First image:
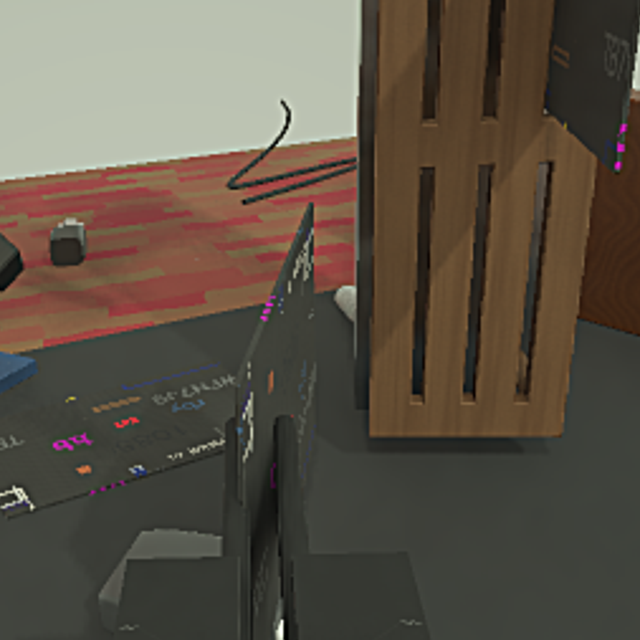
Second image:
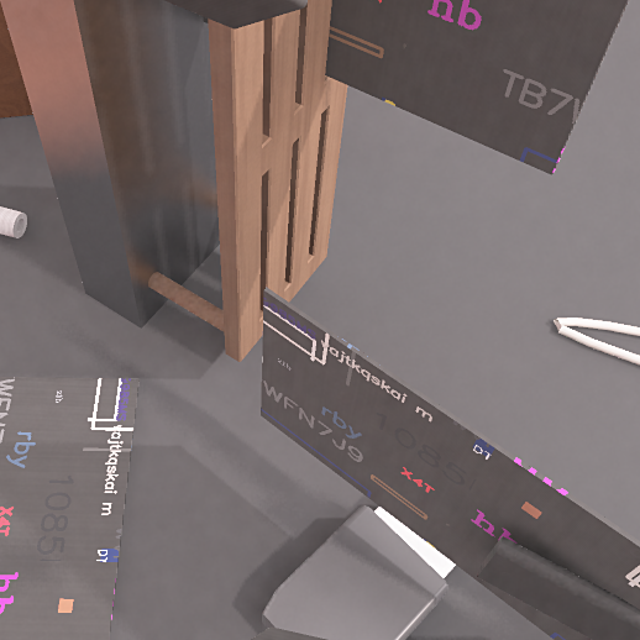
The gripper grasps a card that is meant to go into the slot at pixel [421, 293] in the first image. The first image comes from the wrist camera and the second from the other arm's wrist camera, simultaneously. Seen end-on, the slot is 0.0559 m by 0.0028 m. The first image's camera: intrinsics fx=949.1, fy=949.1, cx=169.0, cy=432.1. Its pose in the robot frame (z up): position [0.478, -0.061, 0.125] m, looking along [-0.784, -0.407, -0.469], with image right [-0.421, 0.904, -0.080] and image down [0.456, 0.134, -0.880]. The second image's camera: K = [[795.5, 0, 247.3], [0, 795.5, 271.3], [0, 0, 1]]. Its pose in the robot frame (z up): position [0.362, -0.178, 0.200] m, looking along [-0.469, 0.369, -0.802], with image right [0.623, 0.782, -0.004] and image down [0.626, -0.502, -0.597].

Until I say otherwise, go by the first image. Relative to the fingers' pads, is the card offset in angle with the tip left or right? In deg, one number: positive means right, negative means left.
10
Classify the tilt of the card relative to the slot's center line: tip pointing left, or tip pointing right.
right
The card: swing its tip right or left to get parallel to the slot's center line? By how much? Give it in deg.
left, 5°
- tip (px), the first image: (312, 325)
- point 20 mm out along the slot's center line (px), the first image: (429, 326)
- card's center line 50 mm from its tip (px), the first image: (280, 435)
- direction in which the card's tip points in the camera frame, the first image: [0.24, -0.48, 0.85]
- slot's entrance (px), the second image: (264, 253)
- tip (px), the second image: (262, 358)
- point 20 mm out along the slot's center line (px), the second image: (335, 291)
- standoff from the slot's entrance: 16.1 mm
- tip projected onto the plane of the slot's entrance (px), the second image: (204, 323)
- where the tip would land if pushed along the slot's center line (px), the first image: (314, 299)
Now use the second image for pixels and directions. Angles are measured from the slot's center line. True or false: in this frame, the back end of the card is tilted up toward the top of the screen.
False
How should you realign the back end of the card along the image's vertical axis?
Tilt it up
